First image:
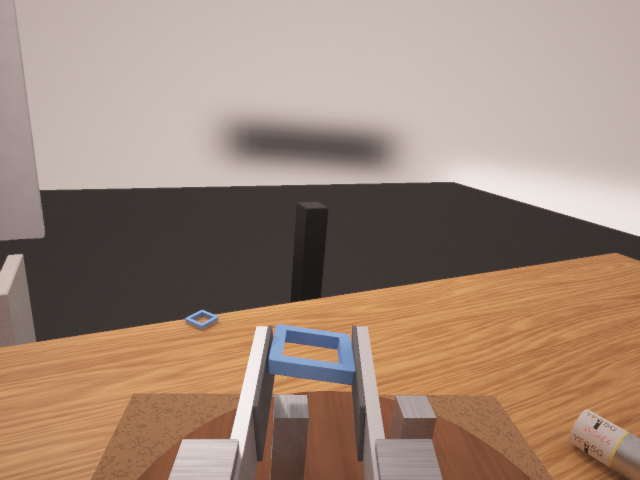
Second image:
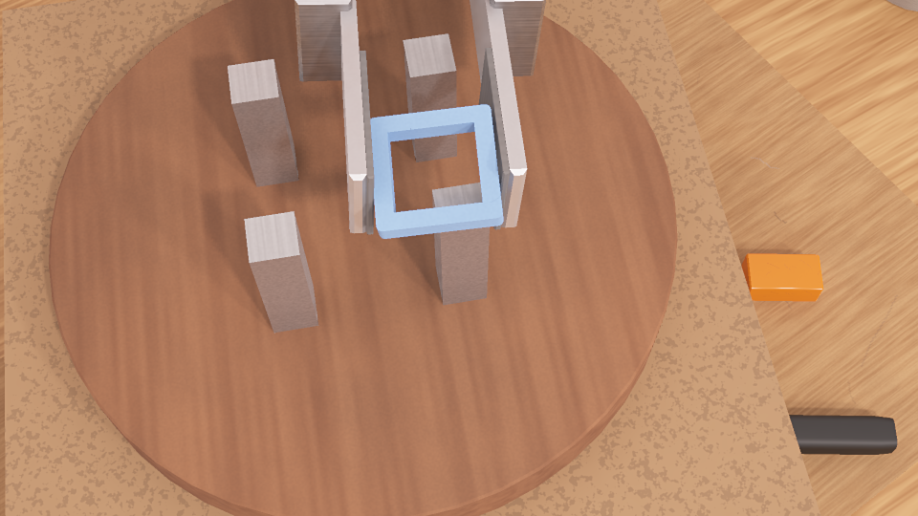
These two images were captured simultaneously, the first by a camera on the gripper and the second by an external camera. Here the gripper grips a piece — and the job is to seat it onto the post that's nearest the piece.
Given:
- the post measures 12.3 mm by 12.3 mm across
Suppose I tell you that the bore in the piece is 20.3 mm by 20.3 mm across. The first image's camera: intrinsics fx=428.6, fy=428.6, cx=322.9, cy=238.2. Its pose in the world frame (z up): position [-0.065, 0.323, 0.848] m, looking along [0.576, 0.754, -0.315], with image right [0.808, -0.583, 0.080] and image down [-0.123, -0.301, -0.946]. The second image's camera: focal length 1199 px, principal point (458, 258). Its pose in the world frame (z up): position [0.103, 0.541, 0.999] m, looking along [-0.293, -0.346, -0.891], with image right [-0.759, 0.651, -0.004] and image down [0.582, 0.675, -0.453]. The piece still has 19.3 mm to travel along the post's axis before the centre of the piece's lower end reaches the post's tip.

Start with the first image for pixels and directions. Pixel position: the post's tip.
(291, 405)
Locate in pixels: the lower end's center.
(310, 358)
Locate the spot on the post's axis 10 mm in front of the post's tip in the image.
(292, 383)
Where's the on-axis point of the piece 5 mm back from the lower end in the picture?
(312, 345)
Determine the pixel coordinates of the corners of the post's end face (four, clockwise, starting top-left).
(274, 394), (306, 394), (308, 417), (273, 417)
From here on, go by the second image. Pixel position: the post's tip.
(460, 207)
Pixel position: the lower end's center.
(436, 175)
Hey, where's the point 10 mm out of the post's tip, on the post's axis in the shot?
(460, 186)
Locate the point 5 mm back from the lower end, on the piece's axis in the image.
(434, 166)
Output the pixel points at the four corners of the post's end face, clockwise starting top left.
(432, 189), (480, 182), (489, 224), (440, 232)
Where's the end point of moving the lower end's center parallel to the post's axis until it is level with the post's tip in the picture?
(438, 215)
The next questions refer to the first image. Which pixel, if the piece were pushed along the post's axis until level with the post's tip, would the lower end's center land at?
(307, 403)
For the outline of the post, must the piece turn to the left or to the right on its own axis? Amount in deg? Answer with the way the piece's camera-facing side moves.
5° right
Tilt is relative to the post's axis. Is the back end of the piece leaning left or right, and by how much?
Right, 5°
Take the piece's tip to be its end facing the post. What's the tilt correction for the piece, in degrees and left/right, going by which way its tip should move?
5° right
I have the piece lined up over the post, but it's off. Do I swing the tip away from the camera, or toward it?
Away from the camera.
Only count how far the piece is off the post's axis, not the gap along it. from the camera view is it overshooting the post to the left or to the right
to the right
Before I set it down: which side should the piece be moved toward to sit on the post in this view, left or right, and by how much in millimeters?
Left, 5.8 millimeters
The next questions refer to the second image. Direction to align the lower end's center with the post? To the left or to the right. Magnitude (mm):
5.7 mm right
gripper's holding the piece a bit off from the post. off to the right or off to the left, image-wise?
to the left
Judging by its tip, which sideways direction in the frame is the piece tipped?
Right
